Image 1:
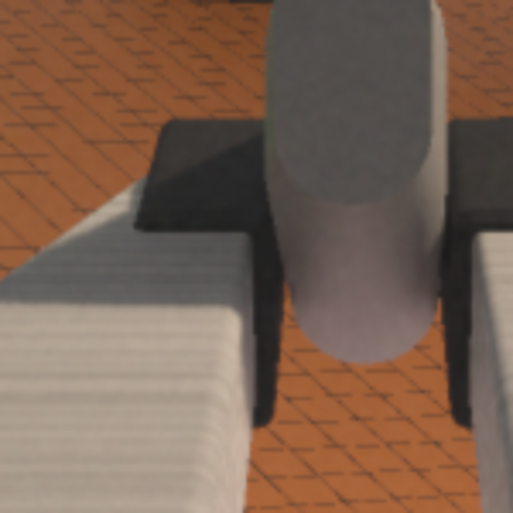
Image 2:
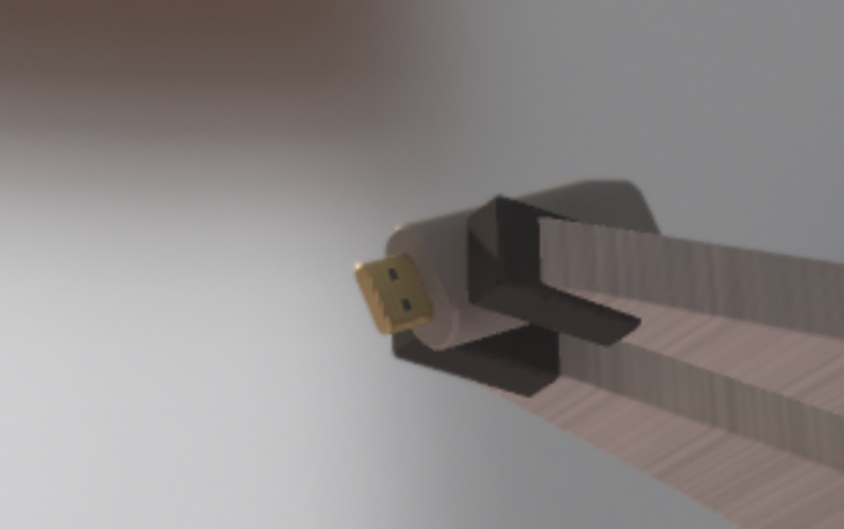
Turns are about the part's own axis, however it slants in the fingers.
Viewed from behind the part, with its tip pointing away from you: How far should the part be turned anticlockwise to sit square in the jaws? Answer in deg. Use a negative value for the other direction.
0
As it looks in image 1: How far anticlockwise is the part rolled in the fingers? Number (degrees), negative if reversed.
0
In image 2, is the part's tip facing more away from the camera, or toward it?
toward
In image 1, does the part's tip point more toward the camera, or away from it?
away
